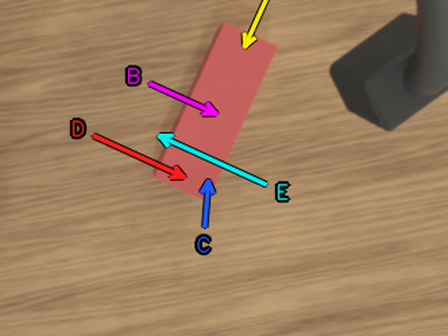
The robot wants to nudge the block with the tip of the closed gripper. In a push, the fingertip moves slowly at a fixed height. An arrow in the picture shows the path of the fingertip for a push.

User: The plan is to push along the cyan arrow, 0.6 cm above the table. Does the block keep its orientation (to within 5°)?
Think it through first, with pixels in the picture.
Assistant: The push goes from [265, 184] to [160, 136].
In the picture, it goes mostly left.
The center of mass is at [212, 111].
The push's line passes below the center of mass.
Pushing left, below the center of mass, turns it clockwise.
Answer: No
